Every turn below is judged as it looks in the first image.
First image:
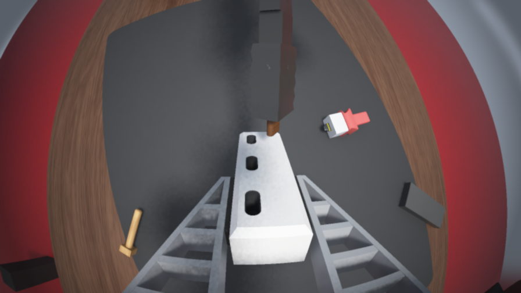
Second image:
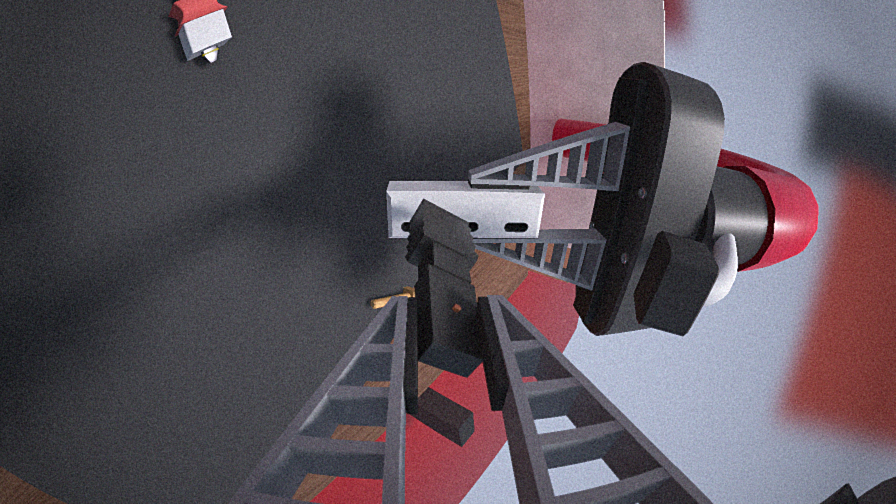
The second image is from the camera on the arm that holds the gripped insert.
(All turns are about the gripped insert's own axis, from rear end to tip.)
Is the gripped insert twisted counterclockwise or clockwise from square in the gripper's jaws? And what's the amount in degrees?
29.3° clockwise

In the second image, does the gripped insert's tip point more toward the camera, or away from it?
Away

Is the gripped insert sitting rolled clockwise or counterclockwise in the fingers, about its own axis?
Clockwise
